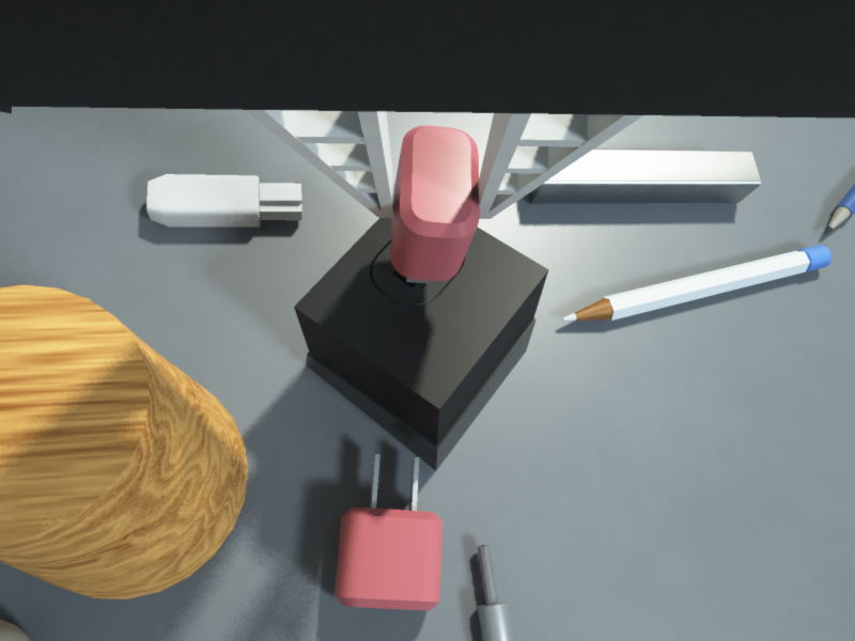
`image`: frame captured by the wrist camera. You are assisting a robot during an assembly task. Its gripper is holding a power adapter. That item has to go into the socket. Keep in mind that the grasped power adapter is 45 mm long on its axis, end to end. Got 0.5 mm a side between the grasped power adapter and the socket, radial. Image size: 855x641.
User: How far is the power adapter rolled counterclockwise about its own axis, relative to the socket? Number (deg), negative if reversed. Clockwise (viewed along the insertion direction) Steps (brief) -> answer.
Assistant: Across its tip, its midline runs from [406, 260] to [427, 262]
Matched to the socket, that would run from [408, 255] to [425, 267]
So it's rolled about 36° counterclockwise
=> 36

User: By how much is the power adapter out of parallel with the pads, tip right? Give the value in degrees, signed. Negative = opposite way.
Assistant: -7

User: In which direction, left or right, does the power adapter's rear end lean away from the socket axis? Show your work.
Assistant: Tip at [417, 261]
30 mm back along its center line: [432, 208]
If it were straight, that would be at [416, 198]
The difference has a component of 15.4 px right
At about 3.9 px/mm, that's 15.4 / 3.9 = 3.9 mm
Its rear end leans asin(3.9 / 30) = 7° that way, so its tip points left
=> Right

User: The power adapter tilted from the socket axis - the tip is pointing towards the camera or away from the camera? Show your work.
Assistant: If it were straight, the power adapter would be seen about 33° from end-on
It's seen about 28° from end-on
Its rear end leans 33 - 28 = 5° towards the camera, so its tip points away from the camera
=> Away

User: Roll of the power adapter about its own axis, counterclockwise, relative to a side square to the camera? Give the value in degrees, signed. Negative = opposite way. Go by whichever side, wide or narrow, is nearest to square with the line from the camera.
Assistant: 13
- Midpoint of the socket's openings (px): [417, 263]
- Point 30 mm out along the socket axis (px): [417, 200]
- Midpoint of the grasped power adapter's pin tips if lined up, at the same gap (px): [417, 261]
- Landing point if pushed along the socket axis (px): [417, 263]
